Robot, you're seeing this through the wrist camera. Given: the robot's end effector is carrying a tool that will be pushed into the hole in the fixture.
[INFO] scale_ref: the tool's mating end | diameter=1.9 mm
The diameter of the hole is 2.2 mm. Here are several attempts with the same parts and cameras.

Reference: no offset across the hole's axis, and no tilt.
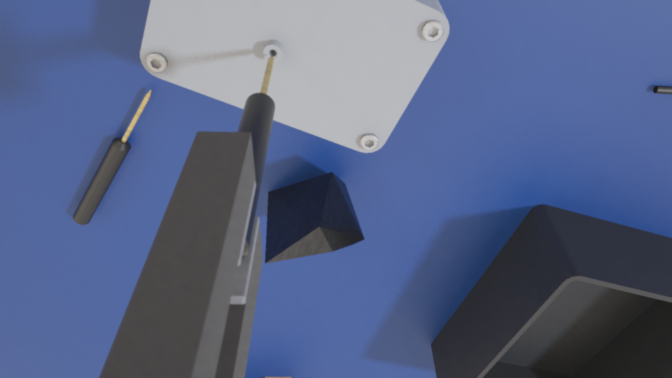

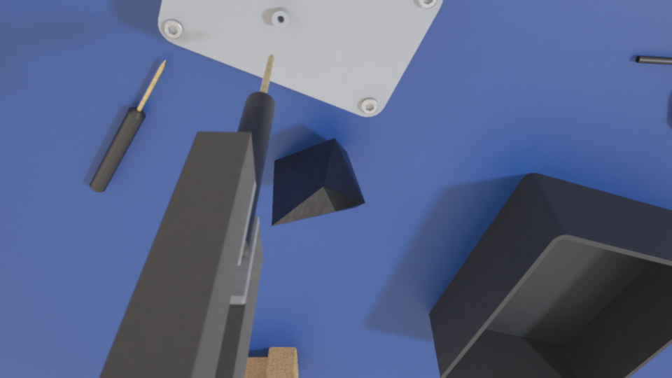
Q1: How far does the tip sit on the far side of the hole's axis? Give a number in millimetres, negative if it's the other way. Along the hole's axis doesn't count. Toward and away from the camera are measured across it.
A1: 2.8
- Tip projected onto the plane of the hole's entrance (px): [278, 27]
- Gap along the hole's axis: 20.7 mm
